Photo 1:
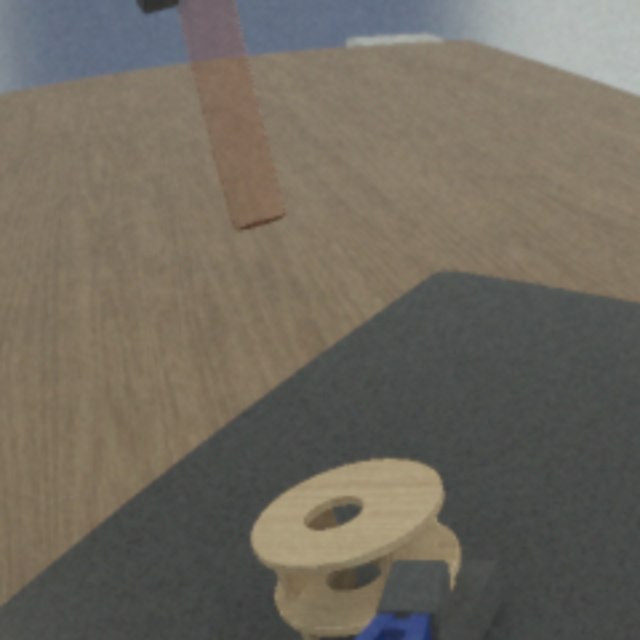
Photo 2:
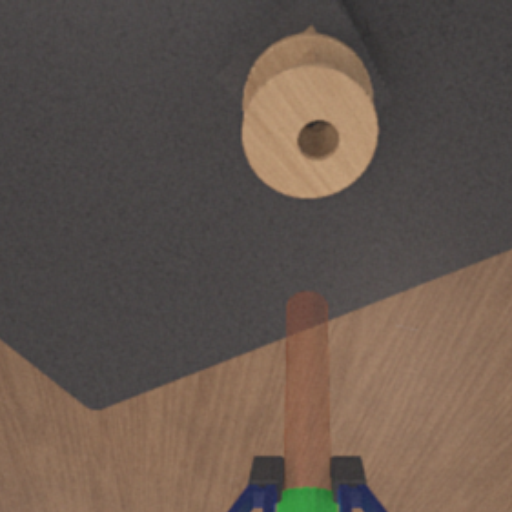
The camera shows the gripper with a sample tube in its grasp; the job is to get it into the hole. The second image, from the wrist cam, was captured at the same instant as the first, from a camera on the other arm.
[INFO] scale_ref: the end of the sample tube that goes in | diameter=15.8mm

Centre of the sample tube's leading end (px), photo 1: (260, 223)
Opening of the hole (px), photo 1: (333, 512)
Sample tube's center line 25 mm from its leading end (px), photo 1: (238, 139)
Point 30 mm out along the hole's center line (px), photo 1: (304, 426)
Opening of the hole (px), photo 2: (318, 141)
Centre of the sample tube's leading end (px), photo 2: (307, 303)
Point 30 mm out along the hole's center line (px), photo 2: (321, 184)
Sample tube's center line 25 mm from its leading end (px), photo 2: (307, 356)
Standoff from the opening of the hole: 90 mm
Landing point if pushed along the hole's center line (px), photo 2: (300, 158)
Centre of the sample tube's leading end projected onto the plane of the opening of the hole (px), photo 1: (345, 493)

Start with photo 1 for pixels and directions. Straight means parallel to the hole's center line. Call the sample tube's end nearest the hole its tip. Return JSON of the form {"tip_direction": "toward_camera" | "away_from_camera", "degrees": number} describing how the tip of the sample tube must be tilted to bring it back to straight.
{"tip_direction": "away_from_camera", "degrees": 3}

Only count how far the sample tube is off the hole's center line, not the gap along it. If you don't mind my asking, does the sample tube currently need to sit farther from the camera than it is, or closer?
closer

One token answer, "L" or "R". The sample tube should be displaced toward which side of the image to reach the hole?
L

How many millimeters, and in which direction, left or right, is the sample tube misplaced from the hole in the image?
5 mm, right

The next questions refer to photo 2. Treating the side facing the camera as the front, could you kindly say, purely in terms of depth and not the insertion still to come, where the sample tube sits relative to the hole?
Behind it

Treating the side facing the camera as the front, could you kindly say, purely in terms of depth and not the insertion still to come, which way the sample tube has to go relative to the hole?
Toward the front
